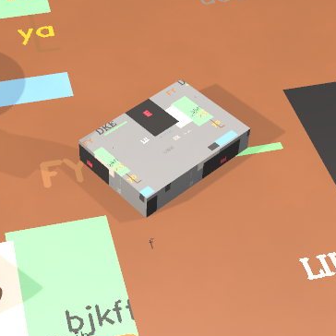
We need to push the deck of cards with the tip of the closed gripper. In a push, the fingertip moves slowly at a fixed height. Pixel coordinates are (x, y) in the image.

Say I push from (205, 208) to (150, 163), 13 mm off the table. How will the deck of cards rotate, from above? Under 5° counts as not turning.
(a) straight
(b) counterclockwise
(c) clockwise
c
